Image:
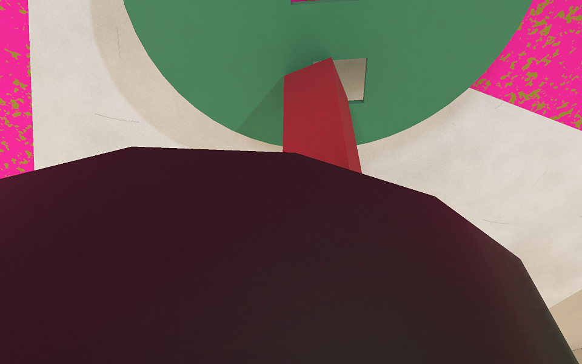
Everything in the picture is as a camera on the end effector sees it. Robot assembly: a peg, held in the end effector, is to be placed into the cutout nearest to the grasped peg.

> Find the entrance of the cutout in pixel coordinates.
(339, 83)
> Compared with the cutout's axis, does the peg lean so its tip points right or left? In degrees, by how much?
1° right
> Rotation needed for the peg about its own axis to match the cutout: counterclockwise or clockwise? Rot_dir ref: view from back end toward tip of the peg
Clockwise
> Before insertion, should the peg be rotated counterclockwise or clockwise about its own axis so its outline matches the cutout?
Clockwise
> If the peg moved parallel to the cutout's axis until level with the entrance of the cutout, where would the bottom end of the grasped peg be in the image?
(316, 84)
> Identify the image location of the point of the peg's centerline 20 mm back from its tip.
(319, 117)
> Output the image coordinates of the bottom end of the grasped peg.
(316, 87)
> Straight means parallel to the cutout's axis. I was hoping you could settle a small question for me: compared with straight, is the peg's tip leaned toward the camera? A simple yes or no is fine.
No
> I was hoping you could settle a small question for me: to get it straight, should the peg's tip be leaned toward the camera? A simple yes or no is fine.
Yes
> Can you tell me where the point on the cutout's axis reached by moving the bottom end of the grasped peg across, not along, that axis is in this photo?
(340, 85)
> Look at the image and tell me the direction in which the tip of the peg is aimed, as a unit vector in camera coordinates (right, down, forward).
[0.00, -0.68, 0.74]
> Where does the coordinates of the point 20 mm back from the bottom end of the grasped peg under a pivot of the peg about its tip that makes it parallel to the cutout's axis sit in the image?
(320, 120)
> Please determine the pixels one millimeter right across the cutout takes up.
2.7
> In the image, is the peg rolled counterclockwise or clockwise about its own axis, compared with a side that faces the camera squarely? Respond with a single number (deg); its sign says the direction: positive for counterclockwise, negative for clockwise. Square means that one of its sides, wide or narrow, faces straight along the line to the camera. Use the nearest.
16
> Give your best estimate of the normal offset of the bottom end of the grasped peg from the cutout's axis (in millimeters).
8.9
